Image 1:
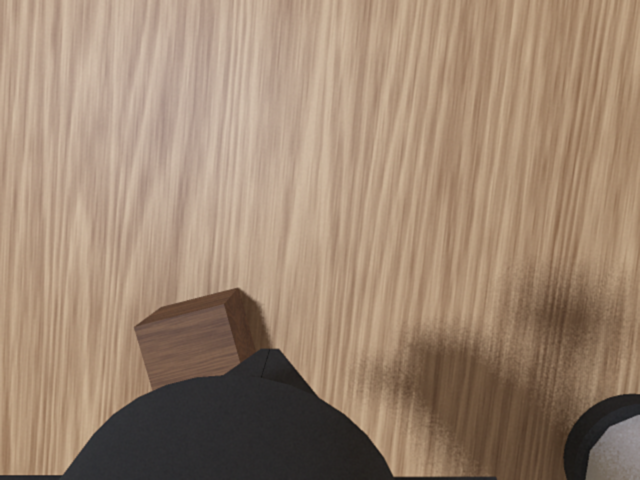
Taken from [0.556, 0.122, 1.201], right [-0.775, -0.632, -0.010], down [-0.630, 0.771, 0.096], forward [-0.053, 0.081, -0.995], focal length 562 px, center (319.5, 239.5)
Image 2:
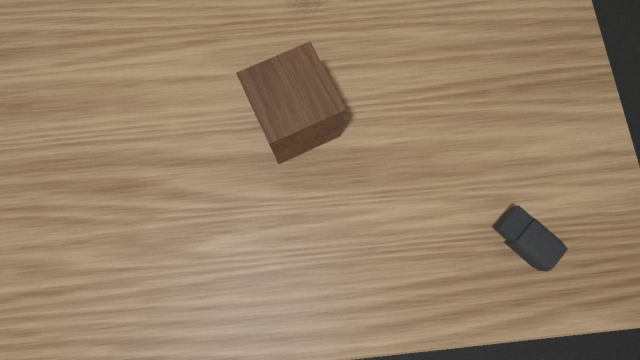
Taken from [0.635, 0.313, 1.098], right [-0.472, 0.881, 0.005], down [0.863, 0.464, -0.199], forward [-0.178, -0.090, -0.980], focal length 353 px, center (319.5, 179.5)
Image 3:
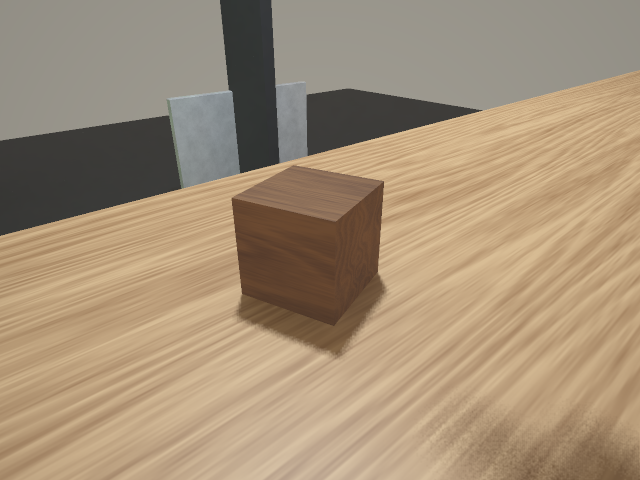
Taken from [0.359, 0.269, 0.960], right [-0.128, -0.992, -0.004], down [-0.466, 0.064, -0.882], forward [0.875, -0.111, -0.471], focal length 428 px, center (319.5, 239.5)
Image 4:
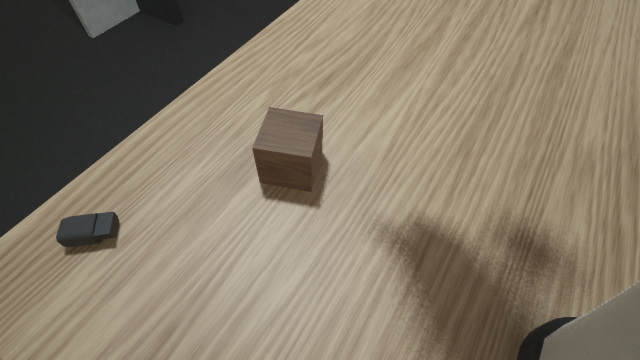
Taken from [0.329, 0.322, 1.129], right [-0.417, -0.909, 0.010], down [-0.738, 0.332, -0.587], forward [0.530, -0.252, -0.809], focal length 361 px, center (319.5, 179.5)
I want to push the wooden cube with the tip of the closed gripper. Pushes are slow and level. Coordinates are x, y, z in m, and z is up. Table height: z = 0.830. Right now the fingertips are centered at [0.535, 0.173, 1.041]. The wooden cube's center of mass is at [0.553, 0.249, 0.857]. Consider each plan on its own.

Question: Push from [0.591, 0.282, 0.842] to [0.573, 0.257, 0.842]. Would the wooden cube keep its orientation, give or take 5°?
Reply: No.

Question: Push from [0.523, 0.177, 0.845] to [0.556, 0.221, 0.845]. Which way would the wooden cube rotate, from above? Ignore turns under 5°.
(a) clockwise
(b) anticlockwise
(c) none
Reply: b

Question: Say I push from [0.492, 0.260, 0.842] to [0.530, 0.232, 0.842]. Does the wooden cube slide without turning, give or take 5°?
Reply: No
